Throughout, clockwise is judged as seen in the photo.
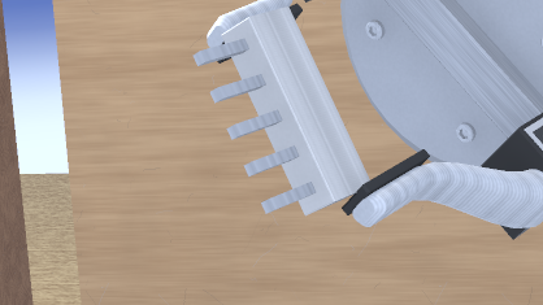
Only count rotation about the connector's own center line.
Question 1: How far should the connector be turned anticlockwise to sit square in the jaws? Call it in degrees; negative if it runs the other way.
16

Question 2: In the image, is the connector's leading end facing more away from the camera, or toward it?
toward
